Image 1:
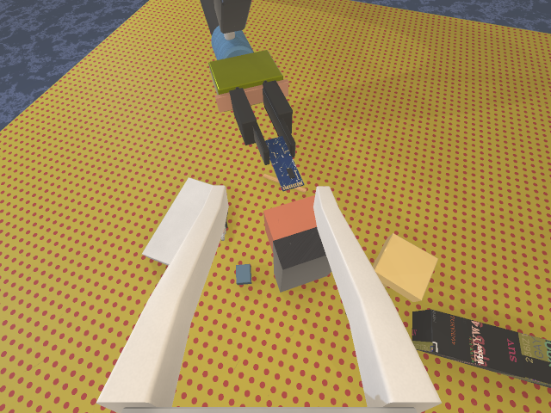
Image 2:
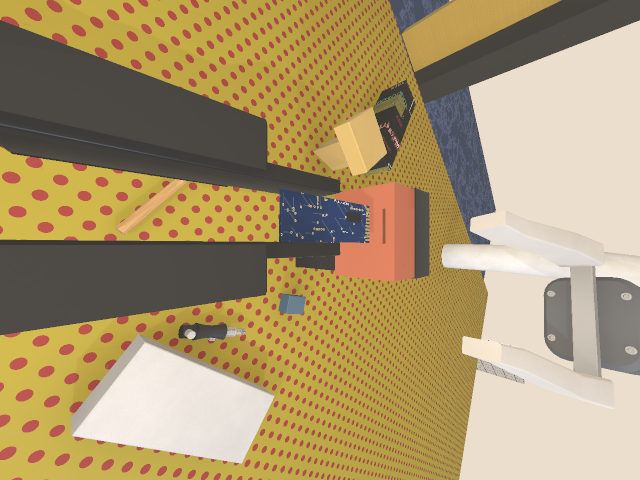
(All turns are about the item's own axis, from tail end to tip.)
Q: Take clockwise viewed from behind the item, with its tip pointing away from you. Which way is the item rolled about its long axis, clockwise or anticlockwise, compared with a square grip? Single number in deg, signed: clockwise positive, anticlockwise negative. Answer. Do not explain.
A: 0

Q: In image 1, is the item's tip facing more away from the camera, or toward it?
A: toward
